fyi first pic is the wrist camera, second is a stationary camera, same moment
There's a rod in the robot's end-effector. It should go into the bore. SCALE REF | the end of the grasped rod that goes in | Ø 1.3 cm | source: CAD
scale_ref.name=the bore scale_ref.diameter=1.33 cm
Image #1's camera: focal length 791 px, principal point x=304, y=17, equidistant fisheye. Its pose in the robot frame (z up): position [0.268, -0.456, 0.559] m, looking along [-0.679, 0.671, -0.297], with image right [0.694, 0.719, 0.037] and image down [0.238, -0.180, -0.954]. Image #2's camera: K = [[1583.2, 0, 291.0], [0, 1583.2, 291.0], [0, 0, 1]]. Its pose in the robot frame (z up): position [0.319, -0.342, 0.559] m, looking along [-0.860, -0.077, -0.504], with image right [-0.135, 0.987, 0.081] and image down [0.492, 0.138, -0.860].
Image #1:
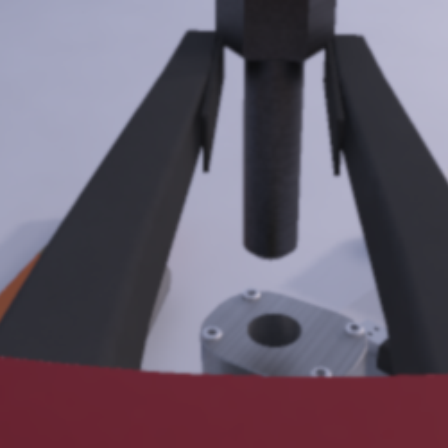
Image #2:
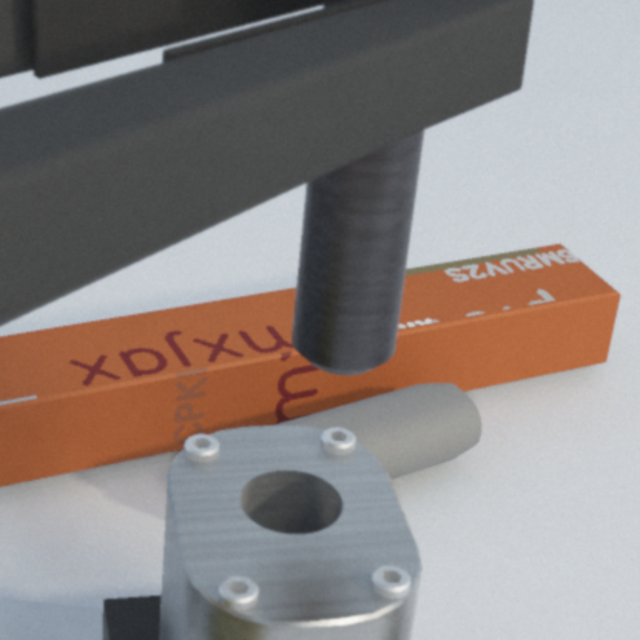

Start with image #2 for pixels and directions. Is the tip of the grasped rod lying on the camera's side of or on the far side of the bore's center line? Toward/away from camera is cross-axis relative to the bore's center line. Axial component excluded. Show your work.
Image #2: tip at x=341, y=355, bore at x=291, y=501
Image #1: tip at x=270, y=249, bore at x=274, y=329
Let g be the gap along the axis, d the offset away from image #2's camera, and s the offset to the right in image #2
s ≈ 4.3 mm
In image #2 it looks 18.6 mm out along the axis: 0.79 g + 0.61 d - 0.01 s = 18.6
In image #1 it looks -1.5 mm across the axis (right is positive): -0.72 d + 0.69 s = -1.5
Solving: g = 18.8 mm, d = 6.2 mm
So: Far side
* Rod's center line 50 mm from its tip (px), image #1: x=274, y=51
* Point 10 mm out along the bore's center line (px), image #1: x=275, y=297
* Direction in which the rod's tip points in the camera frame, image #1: [-0.04, 0.95, 0.30]
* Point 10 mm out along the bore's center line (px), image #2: x=298, y=437
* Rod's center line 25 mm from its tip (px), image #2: x=362, y=176
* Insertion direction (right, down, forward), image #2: [-0.08, 0.86, 0.50]
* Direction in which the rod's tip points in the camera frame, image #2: [-0.08, 0.86, 0.50]
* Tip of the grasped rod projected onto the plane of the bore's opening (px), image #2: x=327, y=476
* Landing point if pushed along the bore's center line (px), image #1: x=268, y=311
